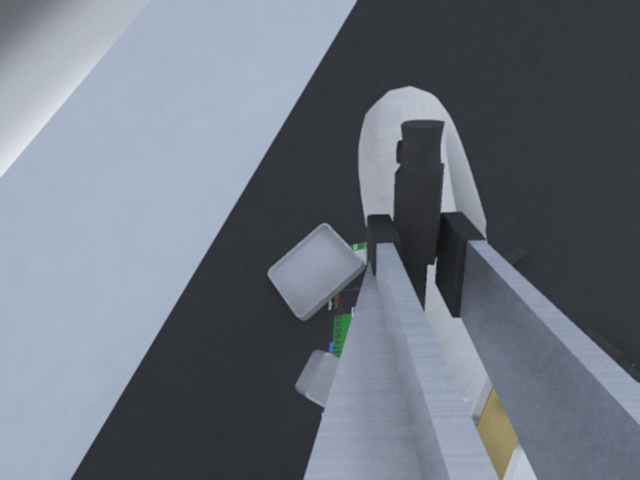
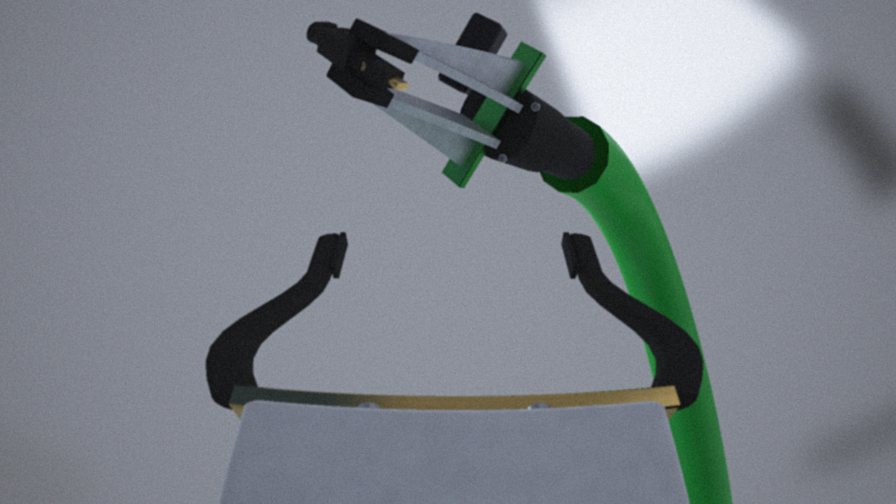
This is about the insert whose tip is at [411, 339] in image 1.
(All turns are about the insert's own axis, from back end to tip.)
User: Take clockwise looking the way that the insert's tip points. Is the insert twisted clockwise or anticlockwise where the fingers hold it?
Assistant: clockwise
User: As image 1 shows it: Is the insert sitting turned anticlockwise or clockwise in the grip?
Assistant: clockwise
